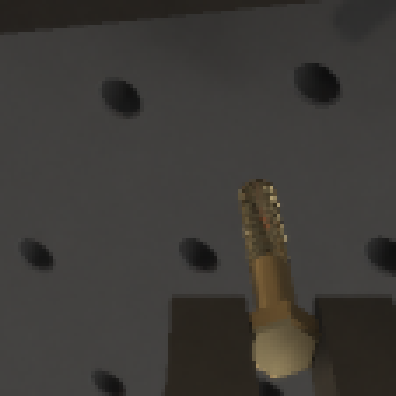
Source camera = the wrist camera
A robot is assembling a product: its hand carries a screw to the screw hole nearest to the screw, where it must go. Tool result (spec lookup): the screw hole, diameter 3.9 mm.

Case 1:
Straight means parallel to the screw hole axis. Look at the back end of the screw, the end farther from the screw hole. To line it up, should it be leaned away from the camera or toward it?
Away
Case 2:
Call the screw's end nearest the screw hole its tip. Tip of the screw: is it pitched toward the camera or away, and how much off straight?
Away, 21°
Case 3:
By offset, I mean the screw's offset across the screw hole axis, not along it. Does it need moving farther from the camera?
No.
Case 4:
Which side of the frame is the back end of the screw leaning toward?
Right
